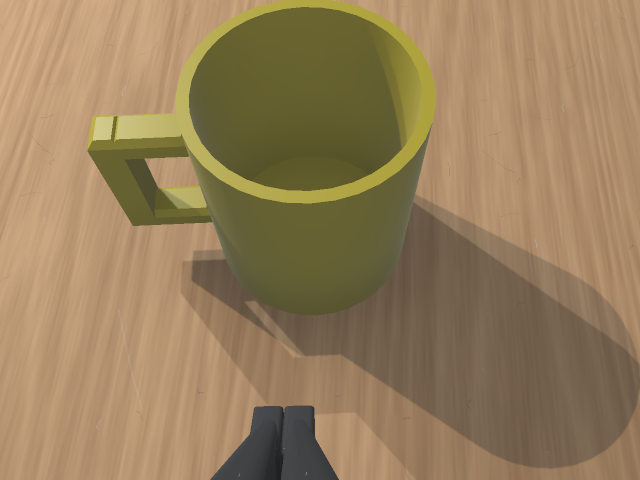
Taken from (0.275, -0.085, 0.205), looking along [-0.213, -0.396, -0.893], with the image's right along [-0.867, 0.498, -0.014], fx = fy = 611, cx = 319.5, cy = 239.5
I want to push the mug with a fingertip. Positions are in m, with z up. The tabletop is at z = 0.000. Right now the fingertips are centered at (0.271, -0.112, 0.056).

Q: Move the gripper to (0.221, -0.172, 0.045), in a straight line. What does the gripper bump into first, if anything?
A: The mug
